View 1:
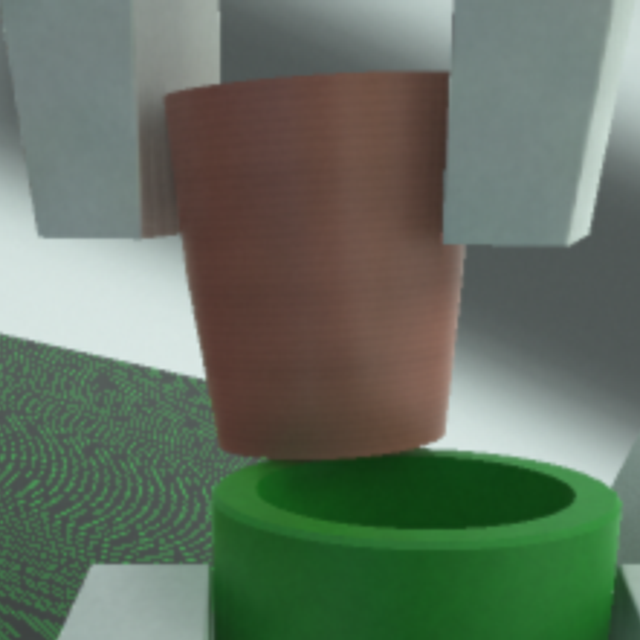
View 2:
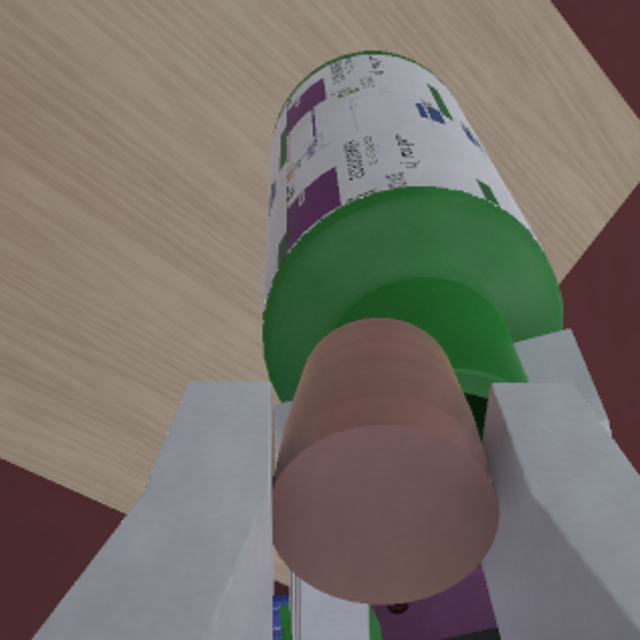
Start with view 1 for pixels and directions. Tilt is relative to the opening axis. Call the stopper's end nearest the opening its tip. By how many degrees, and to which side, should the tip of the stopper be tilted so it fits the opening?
3° to the left
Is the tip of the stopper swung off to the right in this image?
Yes.
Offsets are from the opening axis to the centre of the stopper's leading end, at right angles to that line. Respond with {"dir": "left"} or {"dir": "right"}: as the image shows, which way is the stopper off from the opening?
{"dir": "left"}
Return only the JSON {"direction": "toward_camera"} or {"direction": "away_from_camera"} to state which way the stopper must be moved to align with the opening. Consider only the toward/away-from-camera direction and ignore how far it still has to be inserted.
{"direction": "toward_camera"}
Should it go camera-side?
Yes.
